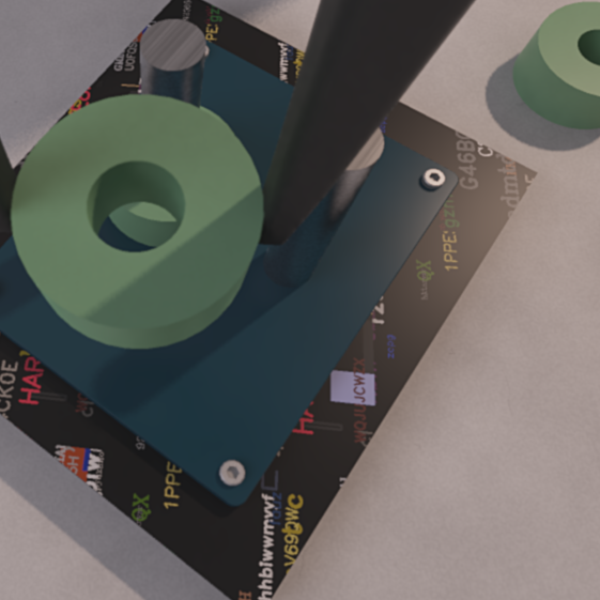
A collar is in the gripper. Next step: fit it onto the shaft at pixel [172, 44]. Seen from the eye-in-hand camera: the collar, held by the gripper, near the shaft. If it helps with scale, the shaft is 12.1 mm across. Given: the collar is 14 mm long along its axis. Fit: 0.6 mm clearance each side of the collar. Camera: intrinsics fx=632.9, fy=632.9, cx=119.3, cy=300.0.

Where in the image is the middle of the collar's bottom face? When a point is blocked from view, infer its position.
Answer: (139, 241)
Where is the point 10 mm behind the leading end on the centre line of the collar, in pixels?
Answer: (136, 216)
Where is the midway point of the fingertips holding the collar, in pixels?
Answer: (138, 220)
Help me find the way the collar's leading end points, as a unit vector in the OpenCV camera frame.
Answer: [0.07, 0.26, 0.96]
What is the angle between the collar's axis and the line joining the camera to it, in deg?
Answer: 20
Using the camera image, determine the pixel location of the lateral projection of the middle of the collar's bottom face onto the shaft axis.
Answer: (173, 31)
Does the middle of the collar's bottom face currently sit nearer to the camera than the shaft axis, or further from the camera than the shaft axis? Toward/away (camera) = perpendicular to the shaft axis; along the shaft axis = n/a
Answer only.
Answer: nearer
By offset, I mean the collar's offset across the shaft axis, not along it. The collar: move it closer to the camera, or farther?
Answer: Farther
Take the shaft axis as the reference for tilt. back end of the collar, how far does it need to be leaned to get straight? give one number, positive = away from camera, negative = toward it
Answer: +6°
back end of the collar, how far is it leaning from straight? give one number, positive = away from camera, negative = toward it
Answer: -6°
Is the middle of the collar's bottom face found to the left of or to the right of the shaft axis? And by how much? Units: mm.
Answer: 5.4 mm left
